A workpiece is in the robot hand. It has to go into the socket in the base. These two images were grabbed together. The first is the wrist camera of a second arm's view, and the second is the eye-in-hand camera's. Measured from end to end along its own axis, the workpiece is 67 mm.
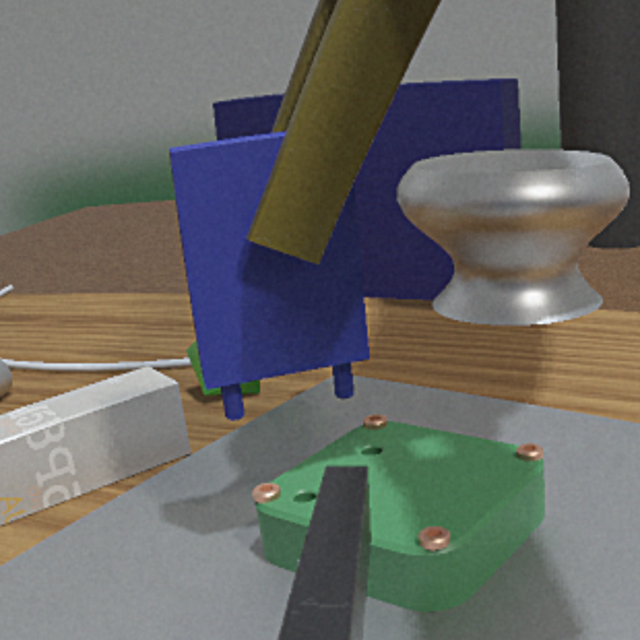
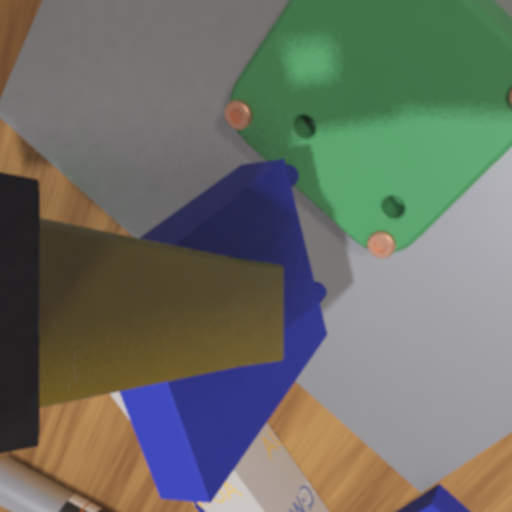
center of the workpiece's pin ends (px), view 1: [290, 406]
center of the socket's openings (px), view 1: [339, 471]
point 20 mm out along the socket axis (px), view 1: [330, 398]
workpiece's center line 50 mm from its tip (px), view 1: [265, 208]
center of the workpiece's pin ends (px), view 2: [304, 233]
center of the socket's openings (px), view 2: [348, 168]
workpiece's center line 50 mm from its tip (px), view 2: [198, 344]
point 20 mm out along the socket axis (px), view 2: [318, 197]
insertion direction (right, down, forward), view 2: [0.37, -0.47, 0.80]
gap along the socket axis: 17 mm
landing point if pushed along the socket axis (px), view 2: [329, 206]
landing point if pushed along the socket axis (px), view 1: [299, 468]
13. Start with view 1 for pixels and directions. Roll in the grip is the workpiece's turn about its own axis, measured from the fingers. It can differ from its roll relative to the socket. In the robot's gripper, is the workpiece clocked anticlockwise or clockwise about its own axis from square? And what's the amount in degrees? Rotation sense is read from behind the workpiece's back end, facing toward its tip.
clockwise, 0.3°
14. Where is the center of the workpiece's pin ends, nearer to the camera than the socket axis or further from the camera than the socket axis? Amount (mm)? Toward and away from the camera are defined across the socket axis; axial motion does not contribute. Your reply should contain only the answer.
further, 5 mm
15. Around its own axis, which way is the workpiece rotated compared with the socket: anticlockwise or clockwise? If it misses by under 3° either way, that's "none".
clockwise
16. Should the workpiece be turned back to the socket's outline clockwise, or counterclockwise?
counterclockwise
